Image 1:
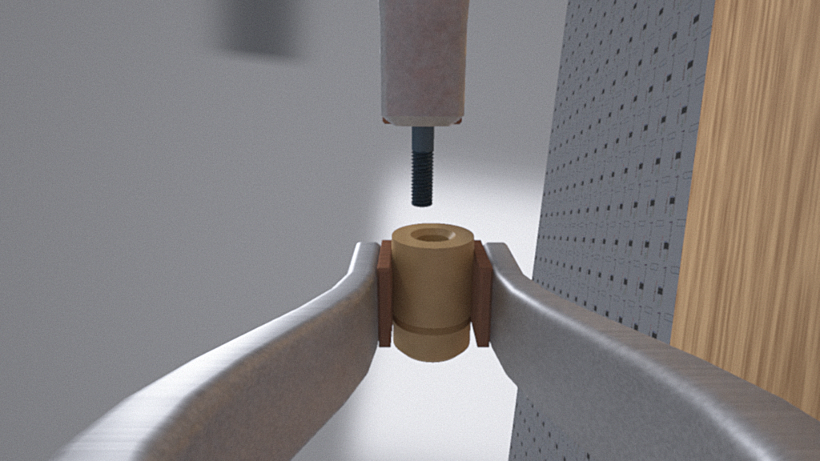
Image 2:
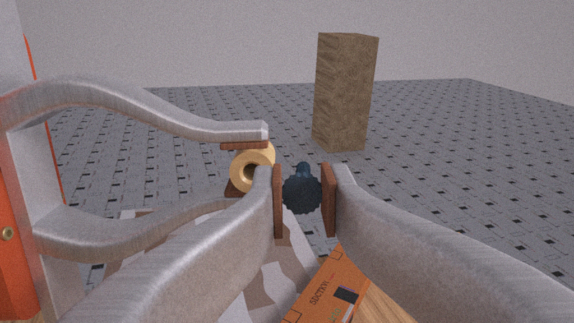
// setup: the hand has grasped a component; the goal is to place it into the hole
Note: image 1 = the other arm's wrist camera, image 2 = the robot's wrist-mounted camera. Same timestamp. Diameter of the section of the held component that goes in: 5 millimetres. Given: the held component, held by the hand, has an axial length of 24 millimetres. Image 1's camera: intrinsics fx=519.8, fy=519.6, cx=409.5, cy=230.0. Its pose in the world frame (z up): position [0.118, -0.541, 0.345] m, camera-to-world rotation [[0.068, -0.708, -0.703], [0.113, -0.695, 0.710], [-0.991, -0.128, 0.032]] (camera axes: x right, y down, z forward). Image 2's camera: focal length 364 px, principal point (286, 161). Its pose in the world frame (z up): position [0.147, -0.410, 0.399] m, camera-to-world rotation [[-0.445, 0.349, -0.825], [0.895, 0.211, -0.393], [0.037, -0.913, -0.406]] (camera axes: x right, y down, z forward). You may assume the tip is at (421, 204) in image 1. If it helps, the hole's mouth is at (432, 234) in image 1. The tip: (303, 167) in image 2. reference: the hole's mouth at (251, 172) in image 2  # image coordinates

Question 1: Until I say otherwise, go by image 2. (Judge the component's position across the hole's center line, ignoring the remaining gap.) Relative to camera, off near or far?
Near

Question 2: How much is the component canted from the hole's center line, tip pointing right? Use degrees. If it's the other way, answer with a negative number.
4

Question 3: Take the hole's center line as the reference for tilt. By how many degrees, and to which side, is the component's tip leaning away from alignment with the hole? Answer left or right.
4 degrees, right
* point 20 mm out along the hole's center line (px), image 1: (434, 128)
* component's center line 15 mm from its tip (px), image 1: (422, 137)
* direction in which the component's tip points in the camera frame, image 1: [-0.01, 0.93, 0.37]
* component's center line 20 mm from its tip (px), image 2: (302, 189)
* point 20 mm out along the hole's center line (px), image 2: (246, 195)
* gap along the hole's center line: 1.2 mm
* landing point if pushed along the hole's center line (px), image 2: (303, 166)
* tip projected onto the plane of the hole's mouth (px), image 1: (421, 209)

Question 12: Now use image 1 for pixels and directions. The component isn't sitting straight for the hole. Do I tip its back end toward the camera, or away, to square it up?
Away

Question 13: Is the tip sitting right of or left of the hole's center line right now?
left
